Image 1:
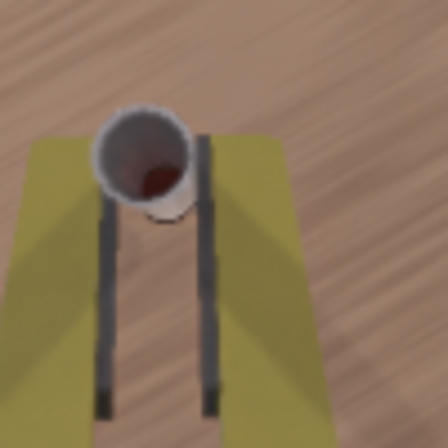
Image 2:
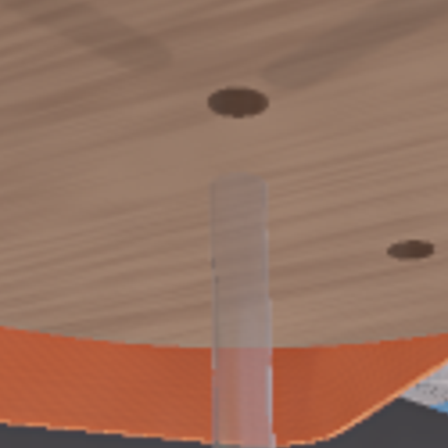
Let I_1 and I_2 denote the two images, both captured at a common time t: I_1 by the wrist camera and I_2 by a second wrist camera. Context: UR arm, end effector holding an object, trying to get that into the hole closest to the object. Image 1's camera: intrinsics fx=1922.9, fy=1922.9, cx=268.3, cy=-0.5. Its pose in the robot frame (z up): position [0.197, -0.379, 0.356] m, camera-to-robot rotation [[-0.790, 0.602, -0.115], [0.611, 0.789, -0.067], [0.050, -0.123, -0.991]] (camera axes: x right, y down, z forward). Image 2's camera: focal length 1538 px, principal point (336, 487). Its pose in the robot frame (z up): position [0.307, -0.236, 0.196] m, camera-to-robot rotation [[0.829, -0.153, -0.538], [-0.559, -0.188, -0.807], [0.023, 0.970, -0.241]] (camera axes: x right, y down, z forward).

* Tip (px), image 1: (166, 190)
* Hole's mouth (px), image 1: (166, 193)
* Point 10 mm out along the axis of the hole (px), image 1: (165, 191)
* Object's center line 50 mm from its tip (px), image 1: (158, 178)
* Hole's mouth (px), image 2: (237, 102)
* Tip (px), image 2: (238, 184)
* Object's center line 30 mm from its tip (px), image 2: (242, 403)
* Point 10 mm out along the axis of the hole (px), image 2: (238, 172)
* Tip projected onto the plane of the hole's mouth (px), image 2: (237, 103)
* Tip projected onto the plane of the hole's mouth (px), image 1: (166, 192)

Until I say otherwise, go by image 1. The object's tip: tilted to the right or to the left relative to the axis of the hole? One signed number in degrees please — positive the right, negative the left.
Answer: 1
